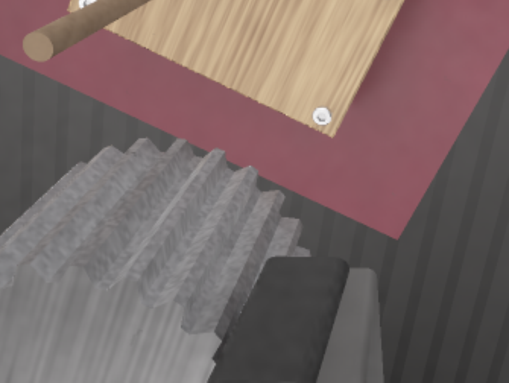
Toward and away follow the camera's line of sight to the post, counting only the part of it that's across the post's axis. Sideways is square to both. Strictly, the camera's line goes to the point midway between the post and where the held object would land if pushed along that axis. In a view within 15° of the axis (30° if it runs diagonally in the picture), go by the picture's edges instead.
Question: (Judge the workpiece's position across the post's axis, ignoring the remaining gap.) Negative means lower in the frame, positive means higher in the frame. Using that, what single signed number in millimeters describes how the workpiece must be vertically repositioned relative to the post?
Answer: +34 mm
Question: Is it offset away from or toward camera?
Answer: Toward
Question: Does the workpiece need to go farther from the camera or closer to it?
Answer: Farther from the camera, by 18 mm.
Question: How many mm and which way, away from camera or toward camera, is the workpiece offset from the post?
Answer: 18 mm toward the camera.
